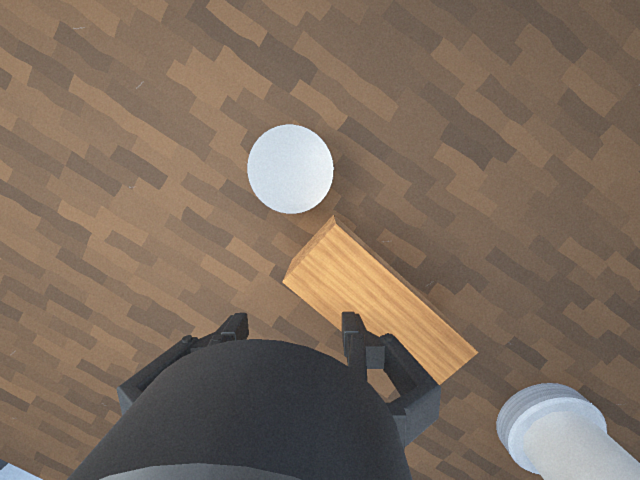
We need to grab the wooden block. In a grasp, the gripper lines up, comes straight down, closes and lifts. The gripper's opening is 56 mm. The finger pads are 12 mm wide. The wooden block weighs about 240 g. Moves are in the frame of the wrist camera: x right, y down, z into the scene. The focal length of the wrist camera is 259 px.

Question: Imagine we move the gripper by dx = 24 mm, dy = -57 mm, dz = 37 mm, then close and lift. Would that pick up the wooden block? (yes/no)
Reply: no
